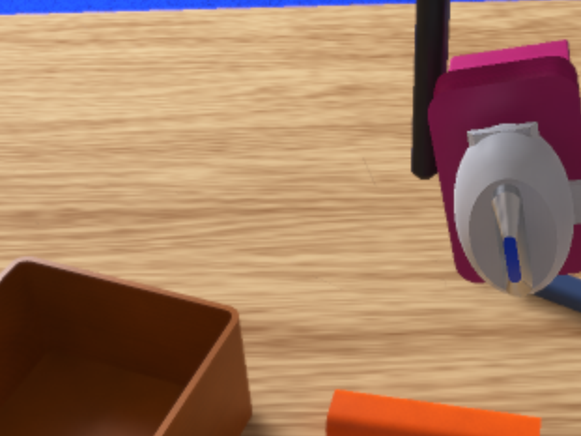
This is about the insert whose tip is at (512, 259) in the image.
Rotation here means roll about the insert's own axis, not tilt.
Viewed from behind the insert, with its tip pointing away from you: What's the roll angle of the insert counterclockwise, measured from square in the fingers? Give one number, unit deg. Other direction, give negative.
-12
